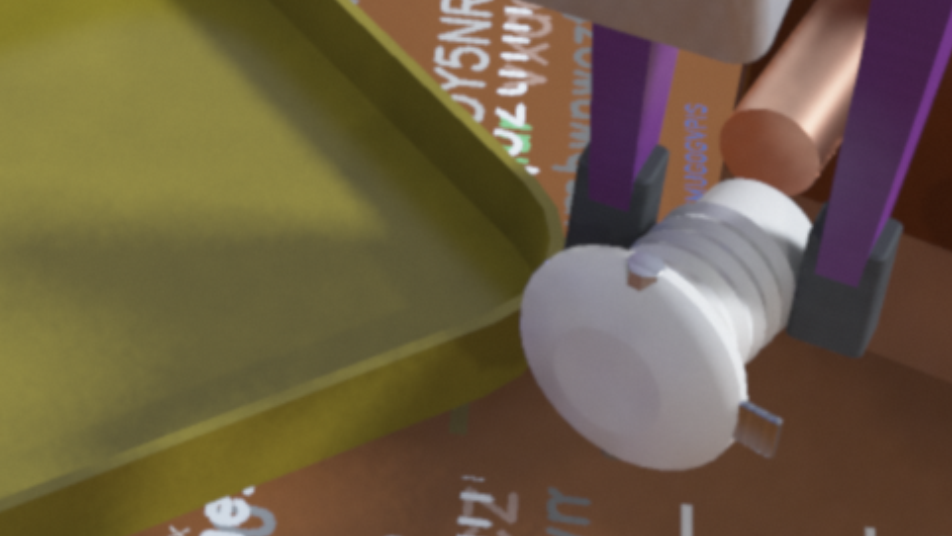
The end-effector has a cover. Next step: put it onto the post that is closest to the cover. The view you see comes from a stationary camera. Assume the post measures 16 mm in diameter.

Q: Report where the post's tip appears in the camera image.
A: [768, 152]

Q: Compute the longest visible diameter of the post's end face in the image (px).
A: 106 px

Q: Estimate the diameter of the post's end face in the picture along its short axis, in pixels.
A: 80 px

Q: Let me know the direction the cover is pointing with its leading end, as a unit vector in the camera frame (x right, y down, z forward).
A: [0.67, -0.48, 0.56]

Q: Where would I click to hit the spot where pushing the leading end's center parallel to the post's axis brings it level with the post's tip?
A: [805, 173]

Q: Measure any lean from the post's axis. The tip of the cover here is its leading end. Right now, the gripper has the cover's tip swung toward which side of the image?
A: Right

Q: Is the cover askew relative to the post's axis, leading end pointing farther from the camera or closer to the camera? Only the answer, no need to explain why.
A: Closer
